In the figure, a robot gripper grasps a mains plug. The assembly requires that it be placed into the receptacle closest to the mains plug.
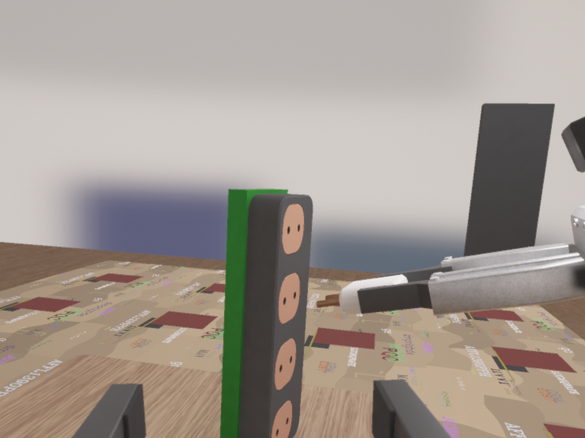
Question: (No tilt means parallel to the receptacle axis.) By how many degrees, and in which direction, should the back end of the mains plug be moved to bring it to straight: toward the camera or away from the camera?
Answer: 4°, away from the camera
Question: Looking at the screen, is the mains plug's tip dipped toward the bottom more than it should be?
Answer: Yes
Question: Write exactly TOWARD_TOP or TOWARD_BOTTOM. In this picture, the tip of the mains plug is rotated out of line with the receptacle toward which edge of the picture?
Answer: TOWARD_BOTTOM
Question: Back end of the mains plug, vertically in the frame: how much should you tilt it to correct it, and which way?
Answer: 15°, down
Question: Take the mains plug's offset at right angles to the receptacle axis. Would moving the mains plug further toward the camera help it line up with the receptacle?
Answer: Yes
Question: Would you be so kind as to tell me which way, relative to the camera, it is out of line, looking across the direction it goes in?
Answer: Away from the camera
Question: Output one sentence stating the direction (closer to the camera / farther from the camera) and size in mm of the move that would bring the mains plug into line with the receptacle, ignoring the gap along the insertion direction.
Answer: Move it 4.1 mm closer to the camera.
